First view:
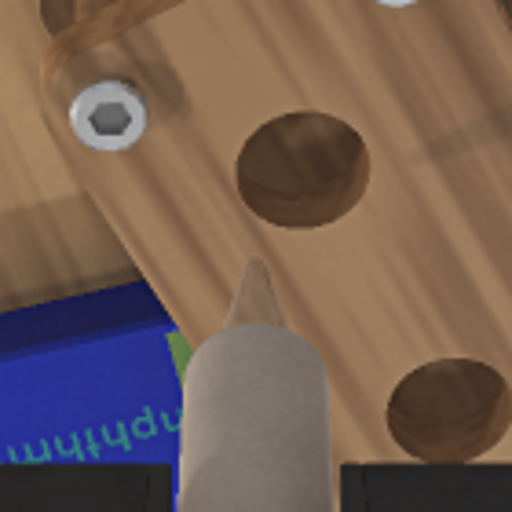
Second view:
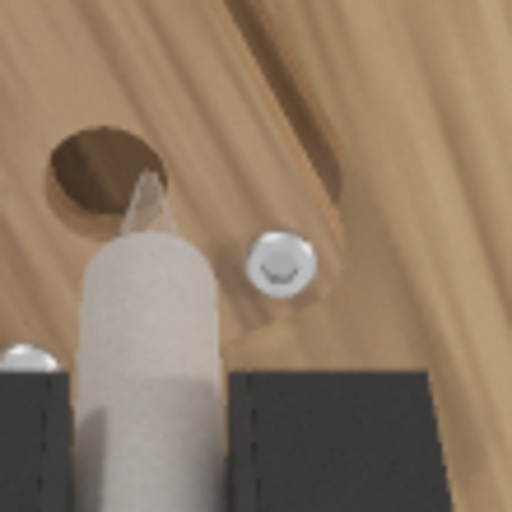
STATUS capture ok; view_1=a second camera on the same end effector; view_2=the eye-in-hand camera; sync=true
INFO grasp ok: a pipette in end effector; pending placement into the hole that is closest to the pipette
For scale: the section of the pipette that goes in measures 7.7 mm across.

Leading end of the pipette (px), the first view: [256, 265]
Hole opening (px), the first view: [303, 170]
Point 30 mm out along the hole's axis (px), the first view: [340, 371]
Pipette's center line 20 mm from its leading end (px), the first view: [256, 388]
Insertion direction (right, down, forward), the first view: [-0.08, -0.46, 0.89]
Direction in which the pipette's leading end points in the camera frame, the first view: [0.00, -0.39, 0.92]
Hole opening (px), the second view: [105, 184]
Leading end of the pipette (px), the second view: [148, 178]
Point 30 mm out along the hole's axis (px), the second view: [70, 330]
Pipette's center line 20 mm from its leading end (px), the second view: [148, 293]
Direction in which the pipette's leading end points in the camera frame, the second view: [0.00, -0.39, 0.92]
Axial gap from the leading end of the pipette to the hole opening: 8.0 mm
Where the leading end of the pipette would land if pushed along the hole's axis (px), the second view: [155, 144]
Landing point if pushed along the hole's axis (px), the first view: [248, 215]
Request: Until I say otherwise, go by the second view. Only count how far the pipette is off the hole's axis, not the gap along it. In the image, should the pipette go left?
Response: Yes
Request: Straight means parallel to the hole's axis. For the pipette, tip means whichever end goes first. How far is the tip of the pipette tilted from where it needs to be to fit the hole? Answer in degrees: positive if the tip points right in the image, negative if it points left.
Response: -5.3°
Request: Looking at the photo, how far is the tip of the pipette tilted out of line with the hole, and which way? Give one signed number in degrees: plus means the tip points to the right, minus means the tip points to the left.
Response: -5.3°
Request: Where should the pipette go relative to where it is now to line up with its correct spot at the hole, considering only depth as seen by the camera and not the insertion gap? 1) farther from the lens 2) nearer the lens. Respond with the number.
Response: 1
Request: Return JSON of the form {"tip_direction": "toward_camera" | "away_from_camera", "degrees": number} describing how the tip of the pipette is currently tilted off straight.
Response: {"tip_direction": "toward_camera", "degrees": 3.5}
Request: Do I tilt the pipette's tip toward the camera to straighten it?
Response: No.
